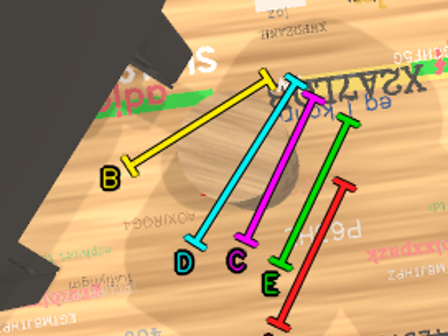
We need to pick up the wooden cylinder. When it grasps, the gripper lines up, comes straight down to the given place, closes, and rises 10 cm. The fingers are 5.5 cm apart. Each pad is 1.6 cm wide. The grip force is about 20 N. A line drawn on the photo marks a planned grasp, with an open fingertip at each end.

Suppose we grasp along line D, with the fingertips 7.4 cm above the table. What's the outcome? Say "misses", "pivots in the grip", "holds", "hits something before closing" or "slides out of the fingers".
misses
